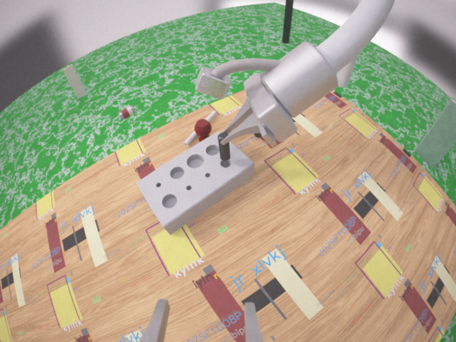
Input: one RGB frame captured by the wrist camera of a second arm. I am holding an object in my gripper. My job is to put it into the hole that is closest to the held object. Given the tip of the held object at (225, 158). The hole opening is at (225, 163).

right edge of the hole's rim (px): (230, 162)
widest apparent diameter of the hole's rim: 11 px
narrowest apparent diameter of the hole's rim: 8 px
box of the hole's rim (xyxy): [220, 158, 230, 167]
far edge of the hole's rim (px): (225, 158)
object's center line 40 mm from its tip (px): (223, 136)
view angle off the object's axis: 48°
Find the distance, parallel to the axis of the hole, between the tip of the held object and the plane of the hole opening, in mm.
Hard to tell from this far: probably 0 to 29 mm. A closer look would settle it.
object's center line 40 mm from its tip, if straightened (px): (223, 140)
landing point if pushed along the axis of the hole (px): (225, 163)
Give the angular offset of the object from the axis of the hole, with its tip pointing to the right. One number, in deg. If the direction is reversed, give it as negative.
1
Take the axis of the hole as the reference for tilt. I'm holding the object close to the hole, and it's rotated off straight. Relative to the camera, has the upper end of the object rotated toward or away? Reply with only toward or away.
away
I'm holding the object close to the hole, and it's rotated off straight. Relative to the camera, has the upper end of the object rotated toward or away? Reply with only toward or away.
away
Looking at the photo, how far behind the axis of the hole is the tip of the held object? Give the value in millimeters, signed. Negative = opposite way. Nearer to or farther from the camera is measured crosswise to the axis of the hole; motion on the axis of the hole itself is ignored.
0.0
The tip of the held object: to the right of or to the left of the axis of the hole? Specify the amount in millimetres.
right, 0.1 mm
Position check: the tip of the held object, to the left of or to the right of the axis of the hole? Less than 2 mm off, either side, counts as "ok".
ok
